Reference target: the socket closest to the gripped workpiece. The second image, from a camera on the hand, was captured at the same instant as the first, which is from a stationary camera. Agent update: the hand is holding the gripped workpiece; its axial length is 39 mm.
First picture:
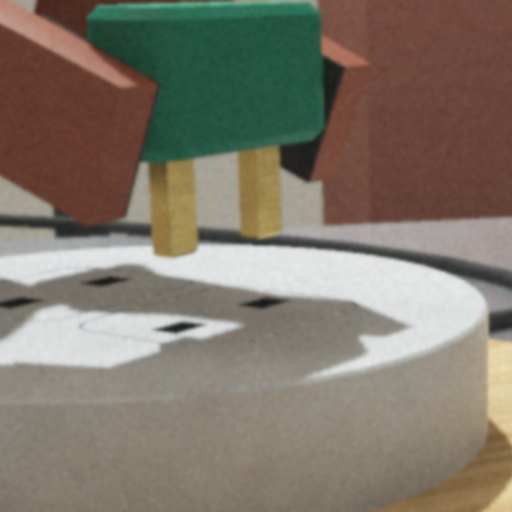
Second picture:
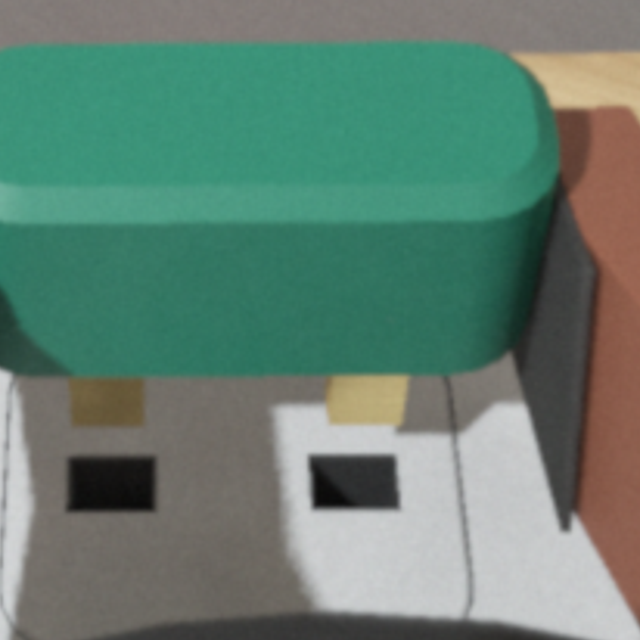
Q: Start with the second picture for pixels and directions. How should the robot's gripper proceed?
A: It's lined up and straight, so slide it straight in.
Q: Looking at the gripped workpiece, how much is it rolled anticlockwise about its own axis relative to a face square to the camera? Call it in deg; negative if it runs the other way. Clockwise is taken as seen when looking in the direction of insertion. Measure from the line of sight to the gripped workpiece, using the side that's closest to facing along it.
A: 4
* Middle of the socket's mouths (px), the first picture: (223, 314)
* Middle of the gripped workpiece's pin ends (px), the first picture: (220, 245)
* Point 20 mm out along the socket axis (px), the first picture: (217, 197)
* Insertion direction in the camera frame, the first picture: [0.00, 0.97, 0.25]
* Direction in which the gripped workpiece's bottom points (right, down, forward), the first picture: [0.00, 0.97, 0.25]
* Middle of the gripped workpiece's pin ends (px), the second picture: (235, 410)
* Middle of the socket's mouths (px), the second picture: (232, 482)
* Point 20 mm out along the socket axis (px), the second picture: (237, 357)
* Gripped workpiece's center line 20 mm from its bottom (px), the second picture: (240, 271)
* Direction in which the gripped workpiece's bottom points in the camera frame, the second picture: [0.00, 0.69, 0.73]
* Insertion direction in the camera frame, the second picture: [0.00, 0.69, 0.73]
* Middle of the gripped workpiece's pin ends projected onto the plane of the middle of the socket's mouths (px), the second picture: (232, 482)
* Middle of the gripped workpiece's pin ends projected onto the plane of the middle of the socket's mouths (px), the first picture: (223, 314)
